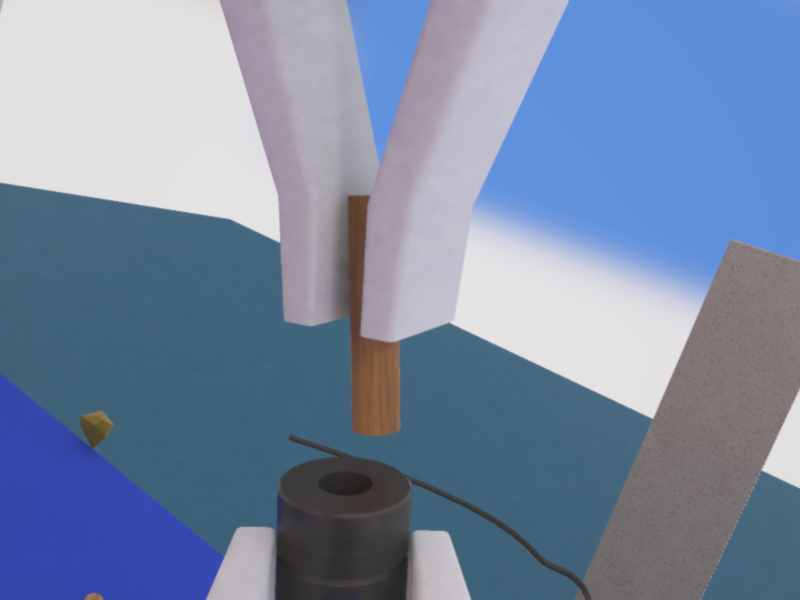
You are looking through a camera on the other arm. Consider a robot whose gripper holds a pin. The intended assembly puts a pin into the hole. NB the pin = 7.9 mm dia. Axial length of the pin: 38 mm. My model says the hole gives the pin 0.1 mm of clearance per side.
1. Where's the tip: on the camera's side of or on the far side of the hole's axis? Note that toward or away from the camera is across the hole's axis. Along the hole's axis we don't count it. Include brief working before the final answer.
Tip at (376, 428), hole at (345, 483)
Gap along the axis ≈ 4.2 mm
Pushed straight in, it lands at (375, 452)
Its miss has a component of 31.7 px away from the camera
Scale that way ≈ 2.67 px/mm
Offset = 31.7 / 2.67 = 11.9 mm
=> far side
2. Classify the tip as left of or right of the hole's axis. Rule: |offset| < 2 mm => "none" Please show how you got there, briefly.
Tip at (376, 428), hole at (345, 483)
Gap along the axis ≈ 4.2 mm
Pushed straight in, it lands at (375, 452)
Its miss has a component of 27.9 px right
Scale that way ≈ 6.38 px/mm
Offset = 27.9 / 6.38 = 4.4 mm
=> right
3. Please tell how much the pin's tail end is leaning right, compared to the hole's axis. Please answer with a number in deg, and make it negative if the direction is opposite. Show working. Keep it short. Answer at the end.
Tip at (376, 428)
10 mm back along its center line: (375, 368)
If it were straight, that would be at (379, 369)
The difference has a component of 3.7 px left
At about 6.19 px/mm, that's 3.7 / 6.19 = 0.6 mm
Its tail end leans asin(0.6 / 10) = 3° that way, so its tip points right
=> -3
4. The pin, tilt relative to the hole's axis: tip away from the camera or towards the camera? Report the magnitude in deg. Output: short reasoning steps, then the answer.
If it were straight, the pin would be seen about 69° from end-on
It's seen about 72° from end-on
Its tail end leans 72 - 69 = 3° away from the camera, so its tip points towards the camera
=> 3° towards
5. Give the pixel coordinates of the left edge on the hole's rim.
(318, 482)
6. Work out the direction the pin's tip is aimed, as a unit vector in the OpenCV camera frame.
[0.01, 0.99, 0.15]
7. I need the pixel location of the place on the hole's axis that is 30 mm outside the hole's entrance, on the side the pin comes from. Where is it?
(353, 284)
